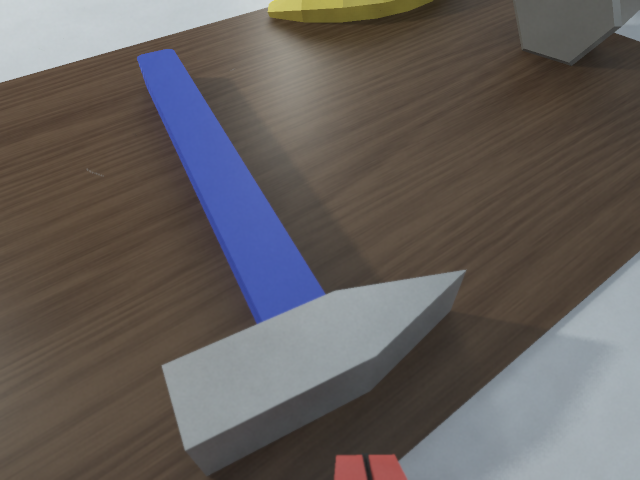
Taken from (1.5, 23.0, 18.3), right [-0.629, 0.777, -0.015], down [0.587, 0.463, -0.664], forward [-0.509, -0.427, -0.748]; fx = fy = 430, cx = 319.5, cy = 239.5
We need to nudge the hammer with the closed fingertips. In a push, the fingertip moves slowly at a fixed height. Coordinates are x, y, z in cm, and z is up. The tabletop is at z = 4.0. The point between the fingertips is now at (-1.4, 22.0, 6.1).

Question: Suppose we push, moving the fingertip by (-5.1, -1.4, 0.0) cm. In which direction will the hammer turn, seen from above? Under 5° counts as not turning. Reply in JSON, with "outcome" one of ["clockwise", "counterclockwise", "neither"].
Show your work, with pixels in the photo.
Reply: The push goes from (364, 469) to (418, 307).
In the photo, it goes mostly up.
The center of mass is at (289, 325). Projected to the push's height, it's at (288, 312).
The push's line passes right of the center of mass.
Pushing up, right of the center of mass, turns it counterclockwise.
Answer: {"outcome": "counterclockwise"}
